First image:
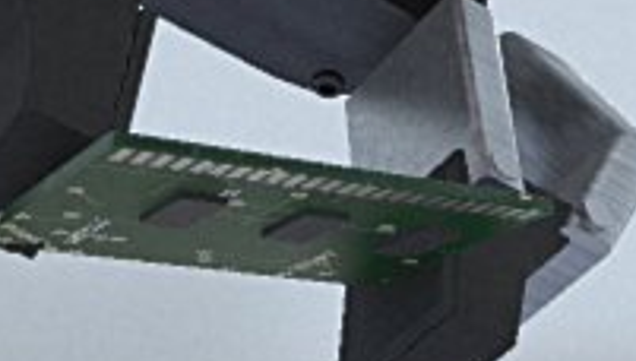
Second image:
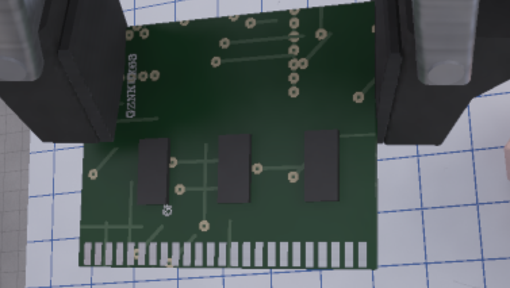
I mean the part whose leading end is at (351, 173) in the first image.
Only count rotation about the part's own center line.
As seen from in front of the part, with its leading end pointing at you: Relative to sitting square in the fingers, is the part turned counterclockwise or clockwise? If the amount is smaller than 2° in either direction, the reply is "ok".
counterclockwise

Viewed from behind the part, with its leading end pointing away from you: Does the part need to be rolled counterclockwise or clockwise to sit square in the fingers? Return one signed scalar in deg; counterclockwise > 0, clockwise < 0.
17.9
